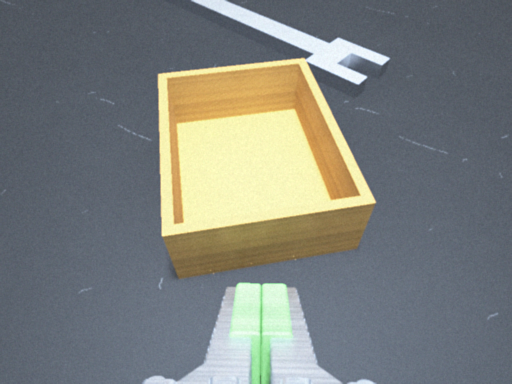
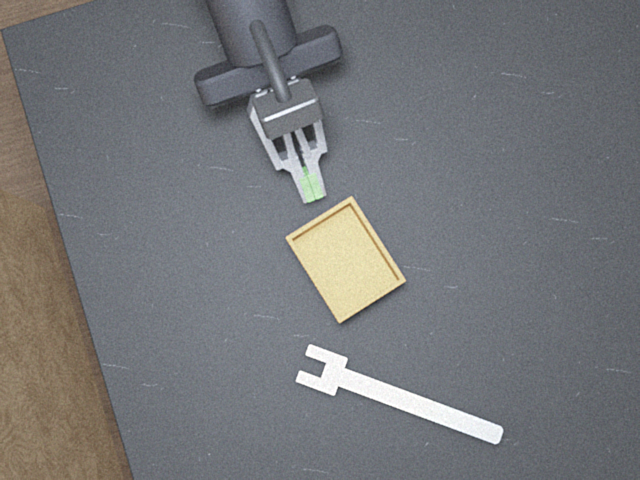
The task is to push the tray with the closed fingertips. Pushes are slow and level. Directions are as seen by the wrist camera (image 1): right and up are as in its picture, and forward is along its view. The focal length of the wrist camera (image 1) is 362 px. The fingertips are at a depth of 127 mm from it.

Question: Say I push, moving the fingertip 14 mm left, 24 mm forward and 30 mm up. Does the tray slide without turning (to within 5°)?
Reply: No.
